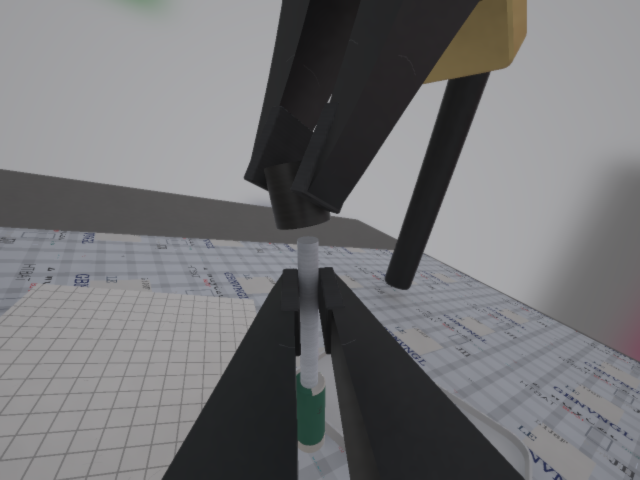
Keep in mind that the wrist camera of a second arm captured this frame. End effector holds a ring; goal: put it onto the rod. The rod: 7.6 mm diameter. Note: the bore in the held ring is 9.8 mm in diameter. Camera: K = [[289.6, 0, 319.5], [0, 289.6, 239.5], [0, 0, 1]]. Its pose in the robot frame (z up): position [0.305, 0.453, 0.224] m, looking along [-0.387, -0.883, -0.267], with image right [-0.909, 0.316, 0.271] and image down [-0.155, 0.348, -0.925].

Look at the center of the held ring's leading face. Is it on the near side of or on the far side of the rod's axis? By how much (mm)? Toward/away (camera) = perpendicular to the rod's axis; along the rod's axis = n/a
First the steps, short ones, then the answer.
Leading end at (303, 223), rod at (307, 240)
Gap along the axis ≈ 7.1 mm
Pushed straight on, it lands at (304, 243)
Its miss has a component of 3.0 px to the near side
Scale that way ≈ 1.06 px/mm
Offset = 3.0 / 1.06 = 2.8 mm
Final answer: 2.8 mm to the near side
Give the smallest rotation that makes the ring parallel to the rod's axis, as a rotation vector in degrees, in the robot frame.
[-12, -7, 3]
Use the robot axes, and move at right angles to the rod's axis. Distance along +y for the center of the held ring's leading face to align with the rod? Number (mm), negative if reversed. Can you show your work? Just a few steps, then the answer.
Move right ≈ 1.3 mm, along [-0.92, 0.27, 0.27]
Move to the far side ≈ 2.8 mm, along [-0.26, -0.96, 0.08]
y: 1.3 × 0.27 + 2.8 × -0.96 = -2.3 mm
Final answer: -2.3
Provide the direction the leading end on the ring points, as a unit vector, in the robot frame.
[-0.39, 0.21, -0.90]
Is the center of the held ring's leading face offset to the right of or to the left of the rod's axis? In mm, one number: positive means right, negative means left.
-1.3
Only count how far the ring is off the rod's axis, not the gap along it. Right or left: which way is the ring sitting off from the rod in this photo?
left
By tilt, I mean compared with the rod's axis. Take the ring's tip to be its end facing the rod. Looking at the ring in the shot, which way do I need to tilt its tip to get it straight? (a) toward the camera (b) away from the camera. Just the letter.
b
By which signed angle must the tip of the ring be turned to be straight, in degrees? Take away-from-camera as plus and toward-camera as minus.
+10°
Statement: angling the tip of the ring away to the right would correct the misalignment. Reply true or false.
false
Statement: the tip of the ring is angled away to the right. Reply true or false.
true
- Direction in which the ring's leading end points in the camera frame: [0.17, 0.96, 0.21]
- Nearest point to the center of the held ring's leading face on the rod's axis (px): (307, 220)
